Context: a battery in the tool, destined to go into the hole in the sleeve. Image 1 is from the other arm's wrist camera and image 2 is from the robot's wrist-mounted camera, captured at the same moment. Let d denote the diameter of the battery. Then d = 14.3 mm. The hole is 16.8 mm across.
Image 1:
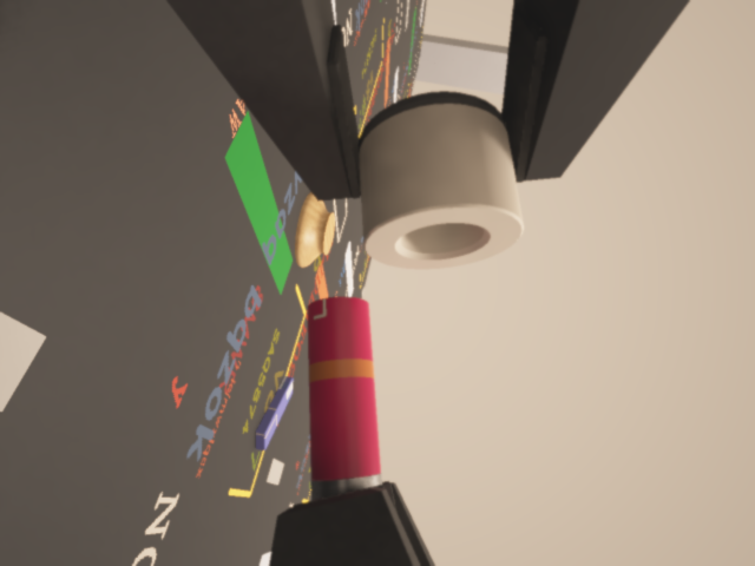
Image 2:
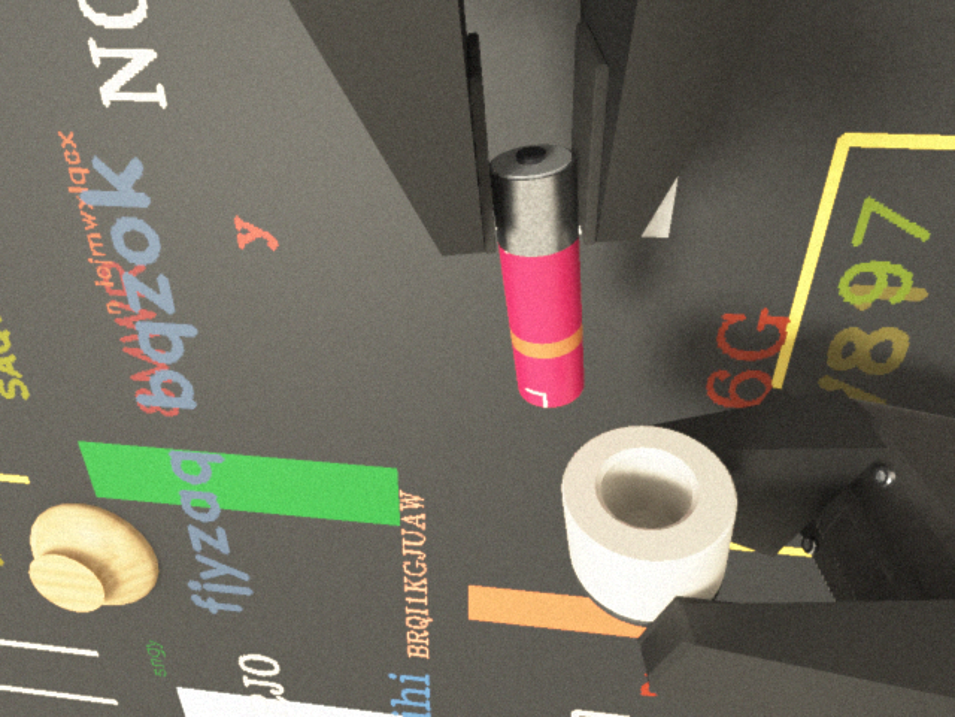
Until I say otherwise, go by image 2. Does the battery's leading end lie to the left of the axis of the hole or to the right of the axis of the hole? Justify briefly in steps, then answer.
Tip at (551, 384), hole at (645, 486)
Gap along the axis ≈ 7.0 mm
Pushed straight in, it lands at (554, 407)
Its miss has a component of 85.6 px left
Scale that way ≈ 4.9 px/mm
Offset = 85.6 / 4.9 = 17.5 mm
Answer: Left
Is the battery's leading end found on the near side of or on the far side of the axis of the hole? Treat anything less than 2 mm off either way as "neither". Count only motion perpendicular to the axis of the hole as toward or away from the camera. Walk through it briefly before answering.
Image 2: tip at (551, 384), hole at (645, 486)
Image 1: tip at (338, 304), hole at (442, 243)
Let g be the gap along the axis, d the offset away from image 2's camera, and s the offset to the right in image 2
s ≈ -17.5 mm
In image 2 it looks 19.9 mm out along the axis: 0.61 g + 0.79 d + 0.1 s = 19.9
In image 1 it looks 11.2 mm out along the axis: 0.93 g - 0.08 d - 0.37 s = 11.2
Solving: g = 7.0 mm, d = 22.0 mm
Answer: Far side
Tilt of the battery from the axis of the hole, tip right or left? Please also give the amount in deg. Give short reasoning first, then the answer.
Tip at (551, 384)
50 mm back along its center line: (531, 159)
If it were straight, that would be at (521, 158)
The difference has a component of 9.7 px right
At about 6.21 px/mm, that's 9.7 / 6.21 = 1.6 mm
Its tail end leans asin(1.6 / 50) = 2° that way, so its tip points left
Answer: 2 deg left
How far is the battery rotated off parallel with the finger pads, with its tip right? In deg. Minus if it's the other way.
3
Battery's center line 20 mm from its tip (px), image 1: (342, 393)
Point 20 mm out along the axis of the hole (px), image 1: (453, 342)
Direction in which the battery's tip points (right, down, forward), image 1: [-0.08, -0.94, 0.34]
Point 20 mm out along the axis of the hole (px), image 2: (647, 412)
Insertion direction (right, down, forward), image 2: [0.17, 0.77, 0.62]
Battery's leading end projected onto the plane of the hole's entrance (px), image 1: (337, 276)
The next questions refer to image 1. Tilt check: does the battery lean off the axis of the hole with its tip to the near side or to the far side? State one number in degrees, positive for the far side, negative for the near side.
2
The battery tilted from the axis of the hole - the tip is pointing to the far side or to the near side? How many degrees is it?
2 deg to the far side
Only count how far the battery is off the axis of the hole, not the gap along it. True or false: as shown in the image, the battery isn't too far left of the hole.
False
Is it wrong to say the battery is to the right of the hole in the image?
Yes
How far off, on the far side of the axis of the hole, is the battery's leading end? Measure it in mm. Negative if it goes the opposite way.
16.0
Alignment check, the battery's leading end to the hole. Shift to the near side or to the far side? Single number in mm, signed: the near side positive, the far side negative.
16.0
